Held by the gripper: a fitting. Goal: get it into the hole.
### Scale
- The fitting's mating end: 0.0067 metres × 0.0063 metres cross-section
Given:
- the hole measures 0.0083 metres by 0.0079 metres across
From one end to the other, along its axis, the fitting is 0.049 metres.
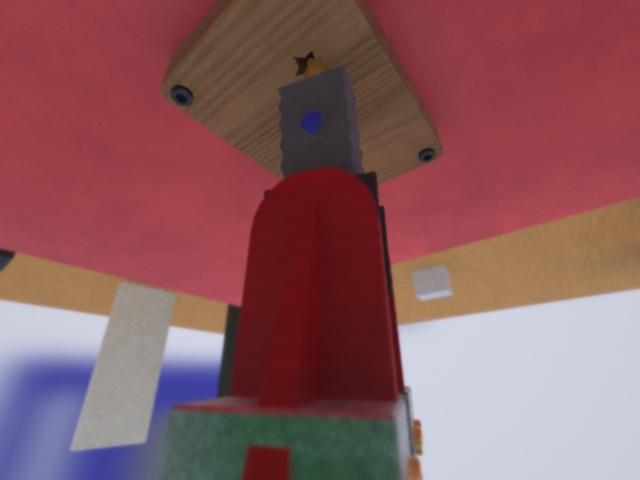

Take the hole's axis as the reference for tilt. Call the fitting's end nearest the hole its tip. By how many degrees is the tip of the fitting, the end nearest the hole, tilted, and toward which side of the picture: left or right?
3° to the left

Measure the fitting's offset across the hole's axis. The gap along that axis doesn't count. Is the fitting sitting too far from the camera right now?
No

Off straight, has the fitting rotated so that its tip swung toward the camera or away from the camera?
Toward the camera

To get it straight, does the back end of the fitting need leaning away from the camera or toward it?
Toward the camera

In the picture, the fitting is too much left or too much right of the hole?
Too much right

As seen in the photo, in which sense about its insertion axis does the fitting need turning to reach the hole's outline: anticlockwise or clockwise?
anticlockwise

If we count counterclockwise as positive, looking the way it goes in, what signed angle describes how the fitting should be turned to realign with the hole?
17°

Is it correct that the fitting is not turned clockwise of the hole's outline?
No
